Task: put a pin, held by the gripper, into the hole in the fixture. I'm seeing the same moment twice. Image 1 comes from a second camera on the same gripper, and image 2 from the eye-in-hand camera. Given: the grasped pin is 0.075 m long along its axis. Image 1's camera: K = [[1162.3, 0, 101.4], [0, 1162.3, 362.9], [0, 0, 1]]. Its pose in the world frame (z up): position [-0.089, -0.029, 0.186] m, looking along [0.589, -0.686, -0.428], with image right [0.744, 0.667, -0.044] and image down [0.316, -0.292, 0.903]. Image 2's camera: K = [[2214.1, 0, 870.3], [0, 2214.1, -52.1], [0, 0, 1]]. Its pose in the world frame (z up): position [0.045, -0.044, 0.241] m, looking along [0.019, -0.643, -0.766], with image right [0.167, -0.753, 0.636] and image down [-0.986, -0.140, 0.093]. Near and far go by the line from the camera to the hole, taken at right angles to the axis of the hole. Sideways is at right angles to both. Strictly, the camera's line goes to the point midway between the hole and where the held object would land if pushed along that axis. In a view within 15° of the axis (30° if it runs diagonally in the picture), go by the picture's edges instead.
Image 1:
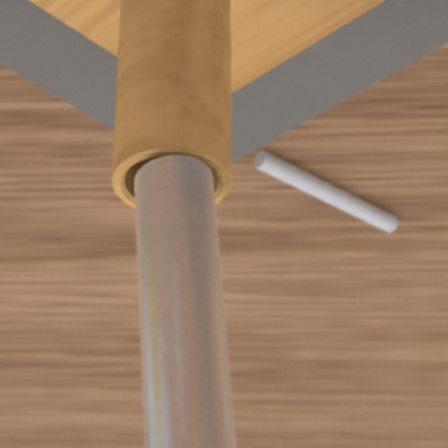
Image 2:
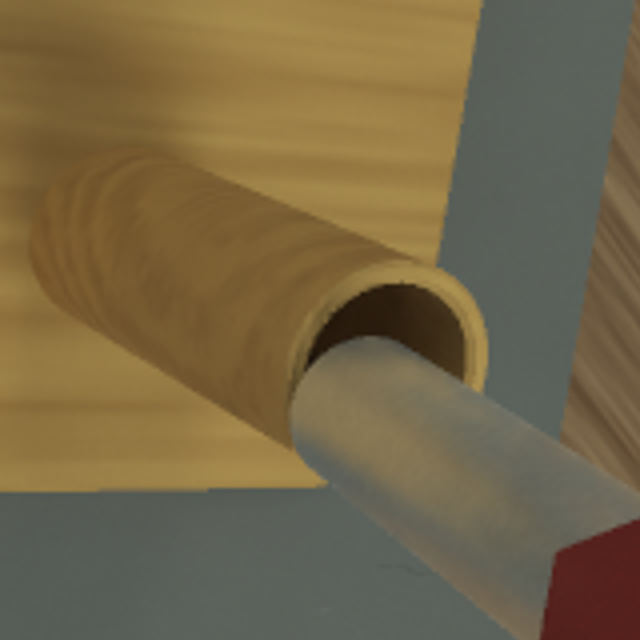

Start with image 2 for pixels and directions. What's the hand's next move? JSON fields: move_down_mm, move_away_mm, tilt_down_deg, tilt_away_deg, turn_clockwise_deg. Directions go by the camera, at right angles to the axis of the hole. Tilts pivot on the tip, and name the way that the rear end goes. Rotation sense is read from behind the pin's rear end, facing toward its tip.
{"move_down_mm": -3.4, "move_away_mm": 1.7, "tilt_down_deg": -3, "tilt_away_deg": 5, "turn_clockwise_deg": 0}
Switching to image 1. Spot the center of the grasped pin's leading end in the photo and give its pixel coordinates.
(173, 180)
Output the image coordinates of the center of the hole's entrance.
(171, 185)
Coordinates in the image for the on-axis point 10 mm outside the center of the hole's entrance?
(170, 244)
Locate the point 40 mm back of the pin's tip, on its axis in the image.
(189, 433)
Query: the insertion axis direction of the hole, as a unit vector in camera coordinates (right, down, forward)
[0.04, -0.90, 0.43]
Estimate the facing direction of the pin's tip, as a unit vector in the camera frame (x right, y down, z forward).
[-0.02, -0.86, 0.50]
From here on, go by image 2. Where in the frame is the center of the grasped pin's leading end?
(362, 409)
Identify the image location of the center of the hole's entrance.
(391, 372)
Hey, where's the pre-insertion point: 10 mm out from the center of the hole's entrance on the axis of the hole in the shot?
(455, 405)
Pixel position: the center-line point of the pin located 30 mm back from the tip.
(532, 531)
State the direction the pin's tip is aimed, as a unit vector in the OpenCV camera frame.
[-0.55, -0.09, 0.83]
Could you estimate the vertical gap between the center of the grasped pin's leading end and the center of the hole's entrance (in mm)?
1.8 mm
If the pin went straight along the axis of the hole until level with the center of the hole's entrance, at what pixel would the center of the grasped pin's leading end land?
(351, 403)
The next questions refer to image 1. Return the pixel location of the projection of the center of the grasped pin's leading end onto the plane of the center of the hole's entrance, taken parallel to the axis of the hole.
(173, 170)
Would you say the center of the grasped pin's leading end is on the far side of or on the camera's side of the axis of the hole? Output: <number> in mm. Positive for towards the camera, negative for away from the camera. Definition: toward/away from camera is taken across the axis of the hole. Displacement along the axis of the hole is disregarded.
3.8
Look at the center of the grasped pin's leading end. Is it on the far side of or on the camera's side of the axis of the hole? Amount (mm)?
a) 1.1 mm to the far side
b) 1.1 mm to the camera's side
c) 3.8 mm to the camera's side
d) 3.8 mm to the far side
c
